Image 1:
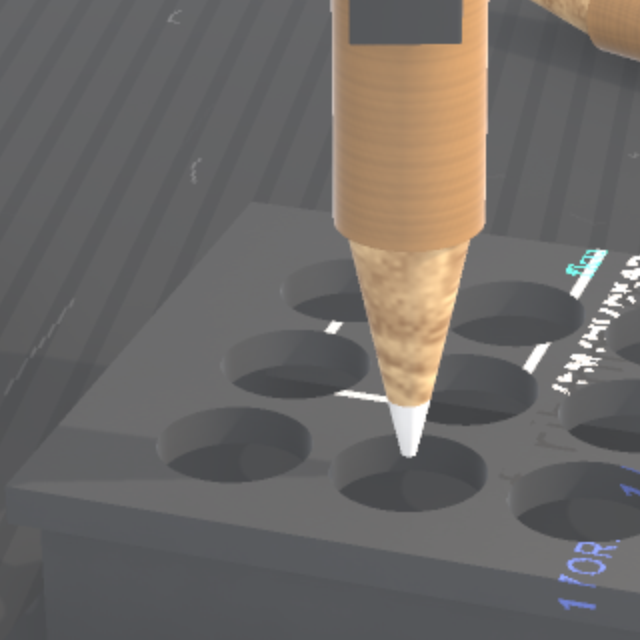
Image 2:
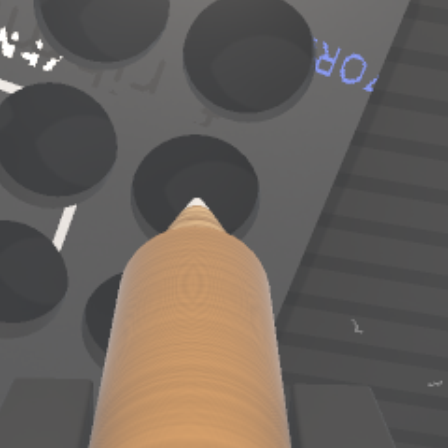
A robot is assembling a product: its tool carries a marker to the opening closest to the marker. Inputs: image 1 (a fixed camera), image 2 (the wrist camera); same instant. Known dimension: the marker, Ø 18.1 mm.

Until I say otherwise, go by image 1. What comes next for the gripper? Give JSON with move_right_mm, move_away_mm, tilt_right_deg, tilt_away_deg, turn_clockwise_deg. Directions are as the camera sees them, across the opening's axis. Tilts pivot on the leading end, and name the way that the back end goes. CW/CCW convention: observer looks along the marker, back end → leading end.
{"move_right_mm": 0.0, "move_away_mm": 0.3, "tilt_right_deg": 0, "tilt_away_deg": 0, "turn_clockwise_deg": 0}
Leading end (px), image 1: (408, 453)
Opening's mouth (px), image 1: (408, 472)
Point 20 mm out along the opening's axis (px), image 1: (408, 328)
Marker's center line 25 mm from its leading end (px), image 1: (409, 271)
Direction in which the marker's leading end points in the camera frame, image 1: [0.01, 0.87, 0.49]
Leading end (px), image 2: (197, 203)
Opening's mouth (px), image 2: (195, 196)
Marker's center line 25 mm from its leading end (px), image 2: (195, 273)
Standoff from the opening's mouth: 0.28 cm
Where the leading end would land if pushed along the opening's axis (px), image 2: (197, 196)
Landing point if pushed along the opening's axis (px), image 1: (408, 473)

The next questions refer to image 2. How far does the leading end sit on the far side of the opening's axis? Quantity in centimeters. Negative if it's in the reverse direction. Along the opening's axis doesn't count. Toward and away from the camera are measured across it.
0.00
